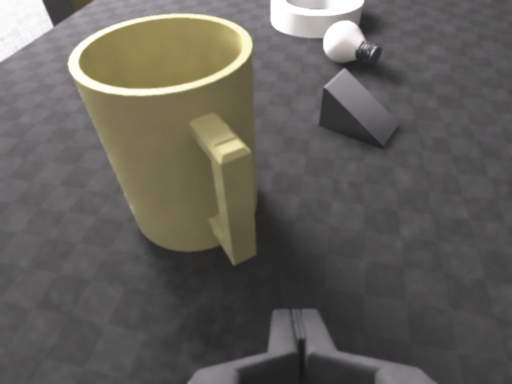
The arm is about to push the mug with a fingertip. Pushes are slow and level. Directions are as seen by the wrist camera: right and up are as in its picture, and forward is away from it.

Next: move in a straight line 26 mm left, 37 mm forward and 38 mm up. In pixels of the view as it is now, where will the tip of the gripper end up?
[224, 208]

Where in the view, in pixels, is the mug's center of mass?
[189, 154]

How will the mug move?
It slides along with almost no turn.
